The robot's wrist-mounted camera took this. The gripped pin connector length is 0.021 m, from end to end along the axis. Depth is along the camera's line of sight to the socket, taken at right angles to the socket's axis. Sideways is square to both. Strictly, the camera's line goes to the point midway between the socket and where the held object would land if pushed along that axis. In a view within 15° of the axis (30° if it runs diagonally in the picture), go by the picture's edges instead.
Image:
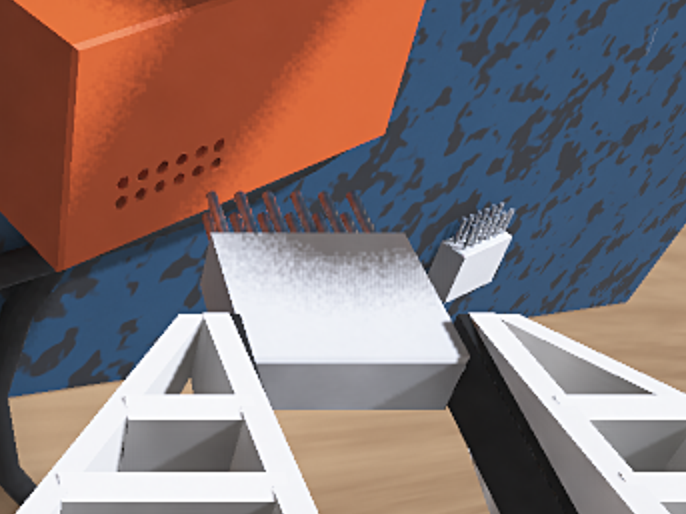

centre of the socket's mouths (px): (171, 173)
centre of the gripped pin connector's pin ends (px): (278, 205)
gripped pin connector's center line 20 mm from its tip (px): (347, 378)
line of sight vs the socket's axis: 55 degrees
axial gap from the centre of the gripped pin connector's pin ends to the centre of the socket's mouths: 14 mm
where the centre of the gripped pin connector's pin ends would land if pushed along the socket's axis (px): (177, 128)
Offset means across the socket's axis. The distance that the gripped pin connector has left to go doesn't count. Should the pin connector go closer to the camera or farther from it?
Farther
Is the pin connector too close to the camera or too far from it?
Too close
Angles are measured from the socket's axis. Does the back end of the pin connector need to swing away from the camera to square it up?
Yes
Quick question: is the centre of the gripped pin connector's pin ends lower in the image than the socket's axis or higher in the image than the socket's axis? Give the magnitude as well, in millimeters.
higher, 4 mm
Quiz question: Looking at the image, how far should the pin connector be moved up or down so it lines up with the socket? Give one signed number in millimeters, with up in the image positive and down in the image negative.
-4 mm
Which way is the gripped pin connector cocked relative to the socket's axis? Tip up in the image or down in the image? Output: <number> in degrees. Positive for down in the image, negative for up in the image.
-21
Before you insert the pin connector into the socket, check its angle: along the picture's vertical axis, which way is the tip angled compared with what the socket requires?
Up
